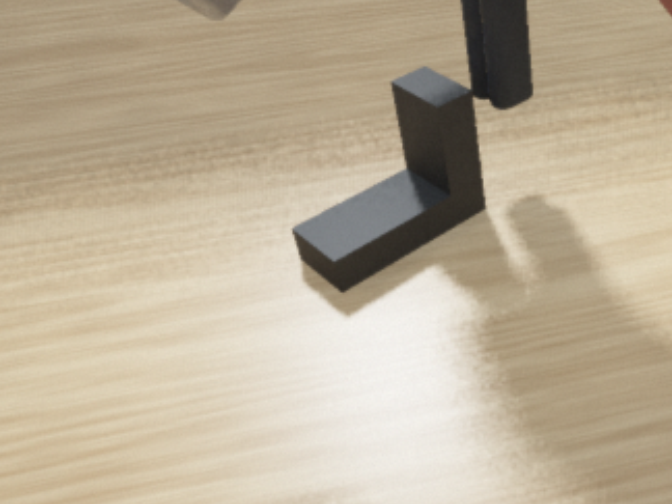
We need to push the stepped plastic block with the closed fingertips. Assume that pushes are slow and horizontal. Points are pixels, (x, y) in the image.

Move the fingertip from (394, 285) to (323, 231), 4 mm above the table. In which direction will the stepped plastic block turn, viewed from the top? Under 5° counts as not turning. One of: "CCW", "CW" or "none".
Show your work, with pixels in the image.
In the image, it goes mostly left.
The center of mass is at (410, 184). Projected to the push's height, it's at (415, 214).
The push's line passes below the center of mass.
Pushing left, below the center of mass, turns it clockwise.
Answer: CW
